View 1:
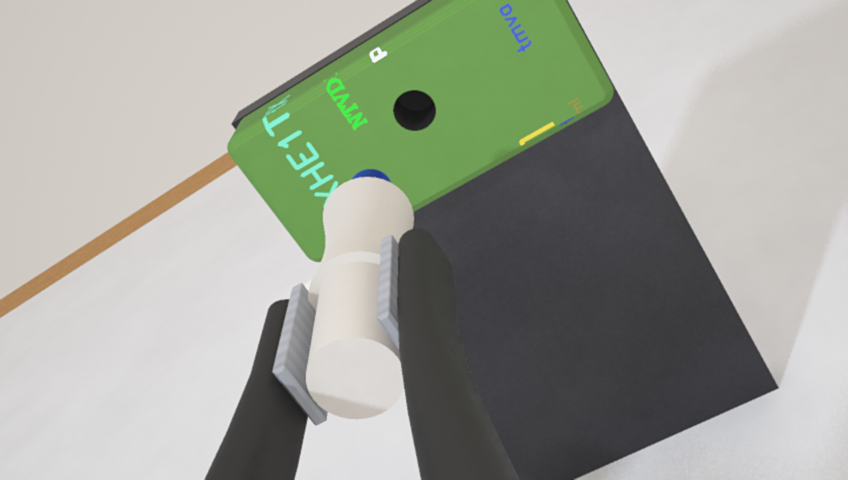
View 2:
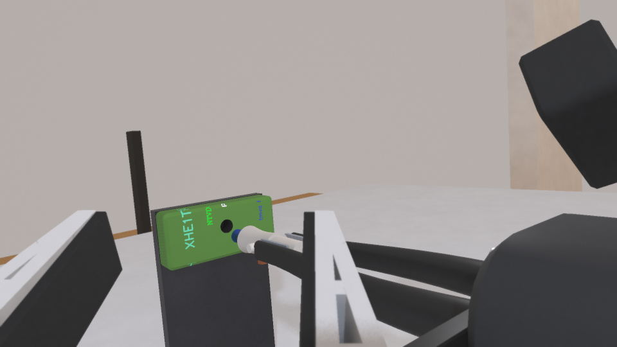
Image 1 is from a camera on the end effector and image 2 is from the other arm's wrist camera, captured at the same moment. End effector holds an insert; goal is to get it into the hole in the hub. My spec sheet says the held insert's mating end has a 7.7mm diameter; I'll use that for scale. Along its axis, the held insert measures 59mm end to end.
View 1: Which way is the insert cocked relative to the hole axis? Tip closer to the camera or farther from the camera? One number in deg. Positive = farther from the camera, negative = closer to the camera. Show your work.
If it were straight, the insert would be seen about 24° from end-on
It's seen about 23° from end-on
Its rear end leans 24 - 23 = 1° closer to the camera, so its tip points farther from the camera
Answer: 1
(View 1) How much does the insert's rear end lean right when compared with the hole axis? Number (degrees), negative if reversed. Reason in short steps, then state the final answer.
Tip at [370, 188]
50 mm back along its center line: [358, 339]
If it were straight, that would be at [343, 342]
The difference has a component of 14.3 px right
At about 7.69 px/mm, that's 14.3 / 7.69 = 1.9 mm
Its rear end leans asin(1.9 / 50) = 2° that way, so its tip points left
Answer: 2
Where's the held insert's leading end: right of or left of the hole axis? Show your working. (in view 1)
Tip at [370, 188], hole at [414, 110]
Gap along the axis ≈ 29.2 mm
Pushed straight in, it lands at [380, 131]
Its miss has a component of 30.7 px left
Scale that way ≈ 4.85 px/mm
Offset = 30.7 / 4.85 = 6.3 mm
Answer: Left
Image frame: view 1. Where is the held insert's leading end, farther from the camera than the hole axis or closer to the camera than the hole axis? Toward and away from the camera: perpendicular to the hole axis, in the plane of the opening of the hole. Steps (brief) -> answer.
View 1: tip at [370, 188], hole at [414, 110]
View 2: tip at [237, 235], hole at [226, 226]
Let g be the gap along the axis, d the offset away from view 1's camera, and s the offset to the right in view 1
s ≈ -6.3 mm
In view 1 it looks 14.4 mm out along the axis: 0.32 g + 0.94 d + 0.05 s = 14.4
In view 2 it looks 7.2 mm out along the axis: 0.47 g - 0.23 d + 0.85 s = 7.2
Solving: g = 29.5 mm, d = 5.6 mm
Answer: Farther
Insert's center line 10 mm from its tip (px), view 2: [246, 238]
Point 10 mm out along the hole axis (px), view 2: [234, 228]
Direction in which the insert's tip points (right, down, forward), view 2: [-0.65, -0.04, 0.76]
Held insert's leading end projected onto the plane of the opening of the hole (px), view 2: [214, 229]
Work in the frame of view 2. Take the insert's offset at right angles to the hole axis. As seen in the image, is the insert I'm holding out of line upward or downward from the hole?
downward
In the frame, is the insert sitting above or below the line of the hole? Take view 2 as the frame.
Below
